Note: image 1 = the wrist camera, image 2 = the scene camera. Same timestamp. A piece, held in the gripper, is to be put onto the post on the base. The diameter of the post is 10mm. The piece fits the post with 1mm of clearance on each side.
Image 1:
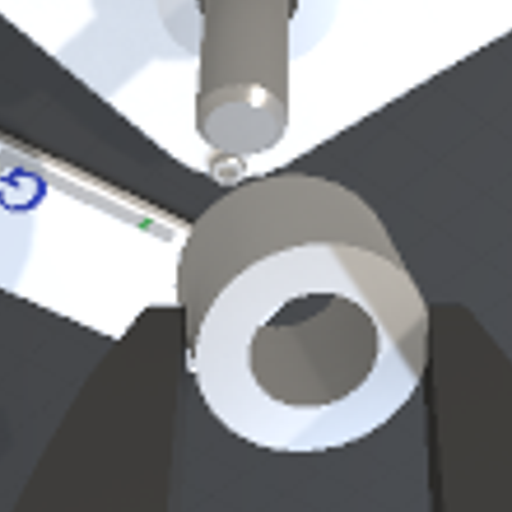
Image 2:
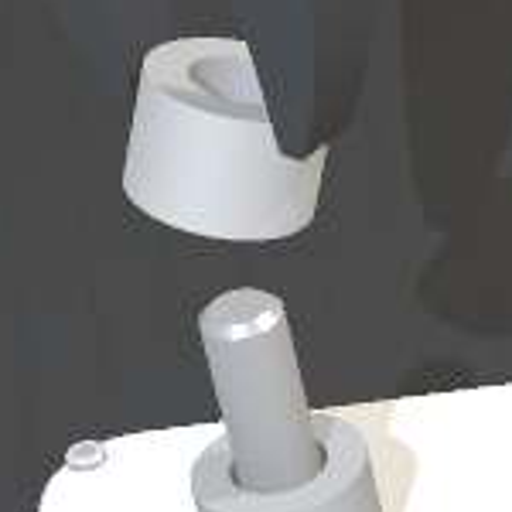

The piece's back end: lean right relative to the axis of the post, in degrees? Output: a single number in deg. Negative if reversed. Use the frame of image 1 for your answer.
+10.3
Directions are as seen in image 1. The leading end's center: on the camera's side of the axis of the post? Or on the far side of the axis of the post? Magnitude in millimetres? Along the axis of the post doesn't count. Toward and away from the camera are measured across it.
far side, 3 mm
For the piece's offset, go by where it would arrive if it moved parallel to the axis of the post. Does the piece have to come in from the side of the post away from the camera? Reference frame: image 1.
Yes
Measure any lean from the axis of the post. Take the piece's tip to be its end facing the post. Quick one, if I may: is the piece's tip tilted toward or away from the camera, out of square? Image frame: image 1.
Away
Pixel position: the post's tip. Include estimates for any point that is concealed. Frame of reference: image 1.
[240, 128]
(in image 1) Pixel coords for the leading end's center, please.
[283, 274]
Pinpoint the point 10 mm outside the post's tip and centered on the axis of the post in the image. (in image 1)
[237, 192]
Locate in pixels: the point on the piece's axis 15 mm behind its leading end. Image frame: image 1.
[314, 350]
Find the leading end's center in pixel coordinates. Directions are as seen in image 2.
[218, 197]
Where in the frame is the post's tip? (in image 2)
[238, 306]
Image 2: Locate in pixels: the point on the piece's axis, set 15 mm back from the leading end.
[240, 80]
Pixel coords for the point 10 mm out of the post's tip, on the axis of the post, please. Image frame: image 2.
[221, 236]
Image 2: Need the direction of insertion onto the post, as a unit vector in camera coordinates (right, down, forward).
[0.06, 0.81, 0.58]
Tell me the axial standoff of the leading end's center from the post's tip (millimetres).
19 mm
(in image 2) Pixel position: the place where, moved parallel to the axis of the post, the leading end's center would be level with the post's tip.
[251, 329]
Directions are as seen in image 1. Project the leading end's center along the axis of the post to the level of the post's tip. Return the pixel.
[285, 148]
